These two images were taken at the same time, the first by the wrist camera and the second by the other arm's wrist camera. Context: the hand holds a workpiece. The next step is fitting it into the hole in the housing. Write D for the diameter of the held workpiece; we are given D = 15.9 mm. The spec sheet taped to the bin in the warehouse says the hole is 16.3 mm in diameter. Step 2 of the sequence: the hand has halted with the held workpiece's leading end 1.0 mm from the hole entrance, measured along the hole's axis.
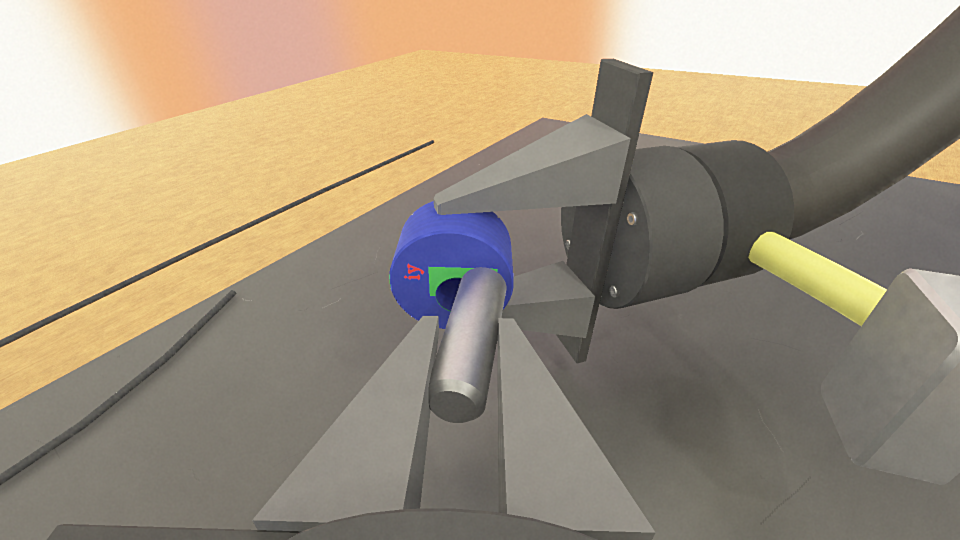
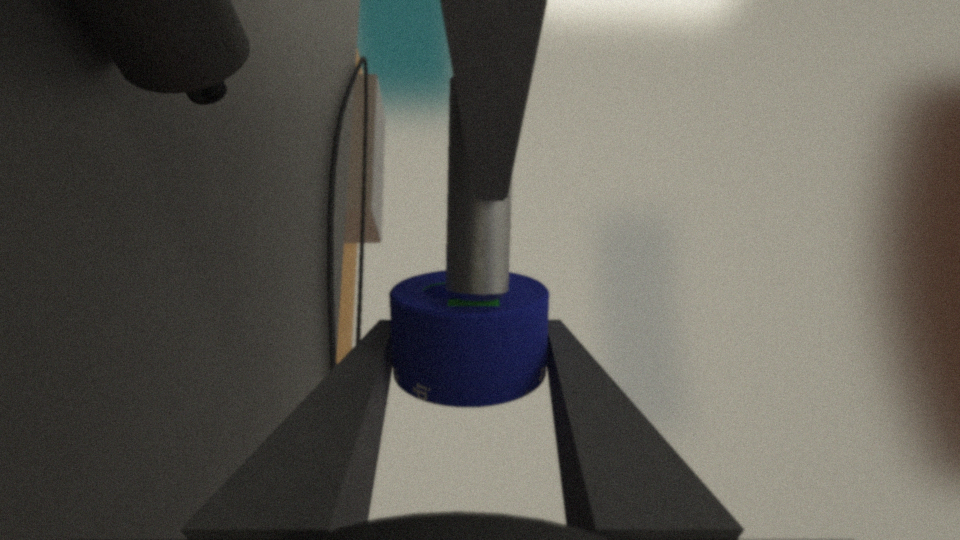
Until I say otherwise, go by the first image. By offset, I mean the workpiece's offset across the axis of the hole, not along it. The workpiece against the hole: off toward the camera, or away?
toward the camera
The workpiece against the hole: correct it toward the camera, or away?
away
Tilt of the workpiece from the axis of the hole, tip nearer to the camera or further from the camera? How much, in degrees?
1 degree further
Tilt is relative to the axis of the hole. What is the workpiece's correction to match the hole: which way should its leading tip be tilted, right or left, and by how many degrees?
Left, 8 degrees
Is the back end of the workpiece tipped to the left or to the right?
left
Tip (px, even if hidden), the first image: (484, 283)
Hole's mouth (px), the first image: (458, 295)
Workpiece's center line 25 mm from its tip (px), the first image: (472, 330)
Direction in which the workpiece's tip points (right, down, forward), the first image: [0.15, -0.55, 0.82]
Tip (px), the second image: (476, 296)
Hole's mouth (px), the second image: (452, 290)
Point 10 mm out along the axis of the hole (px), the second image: (451, 254)
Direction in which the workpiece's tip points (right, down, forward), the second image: [-0.03, 0.99, 0.11]
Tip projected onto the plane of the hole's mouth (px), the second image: (476, 300)
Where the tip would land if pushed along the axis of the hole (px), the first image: (484, 281)
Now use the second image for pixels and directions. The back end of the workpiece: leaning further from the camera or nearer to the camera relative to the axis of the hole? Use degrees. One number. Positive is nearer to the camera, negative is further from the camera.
-8
